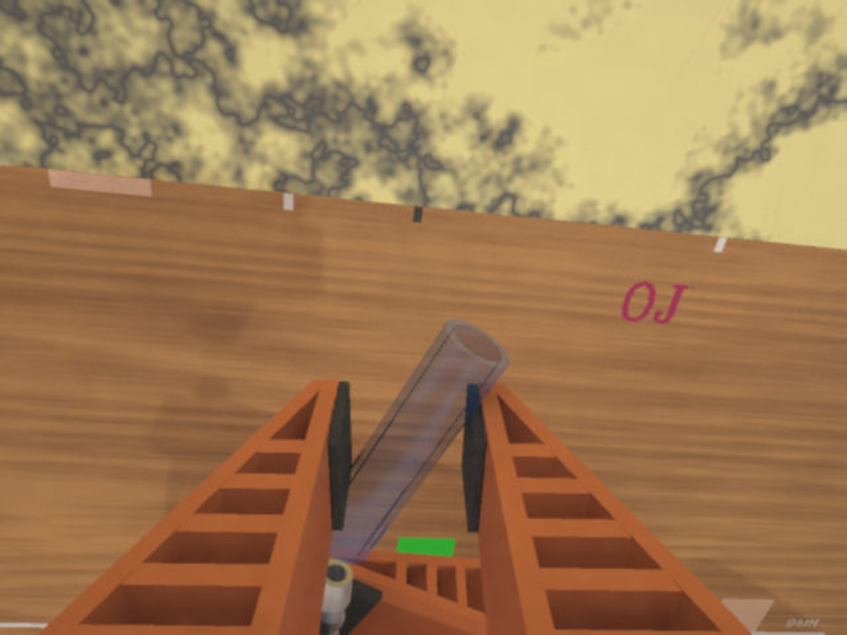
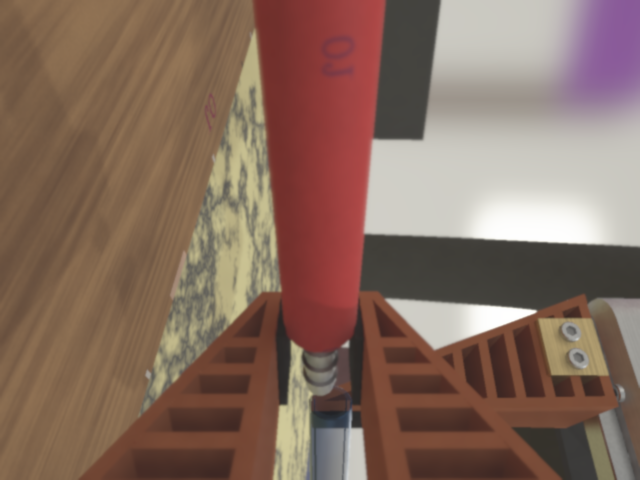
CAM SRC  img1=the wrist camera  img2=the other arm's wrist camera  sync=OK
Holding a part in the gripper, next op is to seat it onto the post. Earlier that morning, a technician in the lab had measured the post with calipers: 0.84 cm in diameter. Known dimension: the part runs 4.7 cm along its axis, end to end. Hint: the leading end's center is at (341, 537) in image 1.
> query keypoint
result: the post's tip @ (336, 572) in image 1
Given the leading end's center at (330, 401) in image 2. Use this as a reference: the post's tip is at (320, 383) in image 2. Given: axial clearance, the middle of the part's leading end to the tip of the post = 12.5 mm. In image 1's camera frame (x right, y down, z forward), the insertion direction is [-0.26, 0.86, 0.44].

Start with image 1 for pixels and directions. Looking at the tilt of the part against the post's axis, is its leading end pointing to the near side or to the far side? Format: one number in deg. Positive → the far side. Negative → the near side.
-2
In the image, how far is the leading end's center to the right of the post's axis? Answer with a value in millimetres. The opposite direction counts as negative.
-1
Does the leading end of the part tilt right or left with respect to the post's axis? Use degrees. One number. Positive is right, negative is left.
-15
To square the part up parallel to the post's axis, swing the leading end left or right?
right
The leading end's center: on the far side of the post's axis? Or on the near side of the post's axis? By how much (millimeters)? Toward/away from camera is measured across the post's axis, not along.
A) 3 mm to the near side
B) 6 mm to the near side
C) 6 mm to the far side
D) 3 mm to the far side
A
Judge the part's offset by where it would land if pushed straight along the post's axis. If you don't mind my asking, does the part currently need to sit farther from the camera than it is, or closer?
farther
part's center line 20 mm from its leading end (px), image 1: (394, 462)
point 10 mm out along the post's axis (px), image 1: (346, 536)
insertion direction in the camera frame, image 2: [0.00, -0.70, -0.72]
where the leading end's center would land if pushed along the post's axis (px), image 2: (331, 378)
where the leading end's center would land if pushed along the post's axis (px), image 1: (328, 583)
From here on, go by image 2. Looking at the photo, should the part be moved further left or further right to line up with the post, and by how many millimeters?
Further left, 3 mm
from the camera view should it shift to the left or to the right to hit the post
to the left
